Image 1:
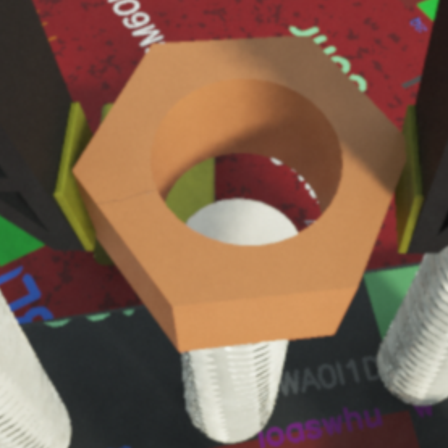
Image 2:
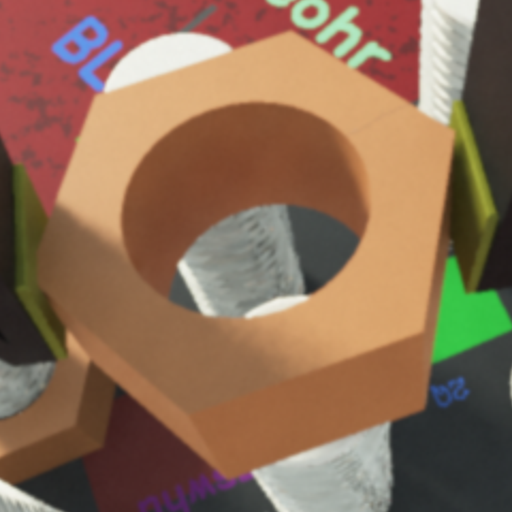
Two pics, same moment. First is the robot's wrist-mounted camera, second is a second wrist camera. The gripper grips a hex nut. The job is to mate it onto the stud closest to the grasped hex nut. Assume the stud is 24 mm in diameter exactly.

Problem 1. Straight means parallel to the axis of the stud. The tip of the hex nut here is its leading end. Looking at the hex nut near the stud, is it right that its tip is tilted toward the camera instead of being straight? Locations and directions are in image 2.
Yes

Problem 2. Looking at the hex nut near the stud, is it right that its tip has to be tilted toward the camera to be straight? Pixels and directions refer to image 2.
No

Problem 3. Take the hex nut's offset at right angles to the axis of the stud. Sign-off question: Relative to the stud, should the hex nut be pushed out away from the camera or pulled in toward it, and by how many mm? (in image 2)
In toward the camera, 4.8 mm
